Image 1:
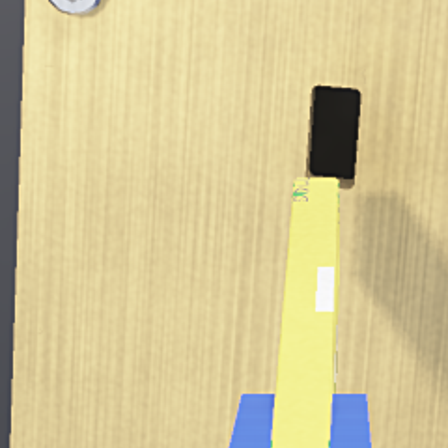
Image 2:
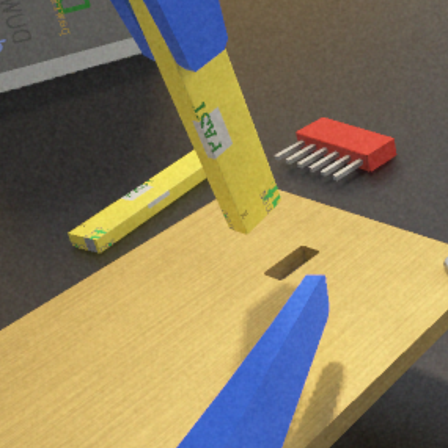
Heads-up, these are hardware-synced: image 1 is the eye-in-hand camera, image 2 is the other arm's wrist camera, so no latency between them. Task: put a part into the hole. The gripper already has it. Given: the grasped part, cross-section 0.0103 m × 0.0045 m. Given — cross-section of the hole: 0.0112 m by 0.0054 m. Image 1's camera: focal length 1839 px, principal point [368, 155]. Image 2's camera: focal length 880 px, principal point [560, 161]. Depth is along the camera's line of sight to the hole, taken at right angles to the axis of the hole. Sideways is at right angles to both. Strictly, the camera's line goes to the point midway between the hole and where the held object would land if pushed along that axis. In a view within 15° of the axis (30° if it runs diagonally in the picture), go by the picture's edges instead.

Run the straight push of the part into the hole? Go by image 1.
No. Tilt the part's rear end 4° to the left and 11° toward the top of the picture, pivoting on its tip. Roll it 4° clockwise, as seen from its rear end. Move the part 5.5 mm toward the top of the picture. Then push it straight in.
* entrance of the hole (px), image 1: [333, 137]
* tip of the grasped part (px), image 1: [317, 225]
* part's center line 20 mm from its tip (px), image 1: [311, 323]
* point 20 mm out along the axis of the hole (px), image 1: [315, 184]
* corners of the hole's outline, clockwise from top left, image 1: [311, 84], [361, 89], [353, 190], [304, 185]
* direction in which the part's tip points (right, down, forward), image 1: [0.00, -0.41, 0.91]
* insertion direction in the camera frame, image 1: [0.07, -0.24, 0.97]
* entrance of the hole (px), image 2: [291, 262]
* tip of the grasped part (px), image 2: [255, 213]
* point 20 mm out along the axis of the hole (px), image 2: [271, 178]
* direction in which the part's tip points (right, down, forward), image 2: [0.06, 0.75, 0.66]
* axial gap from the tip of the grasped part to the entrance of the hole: 15.2 mm
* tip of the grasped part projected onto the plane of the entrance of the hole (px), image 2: [272, 277]
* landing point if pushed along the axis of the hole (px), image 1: [330, 186]
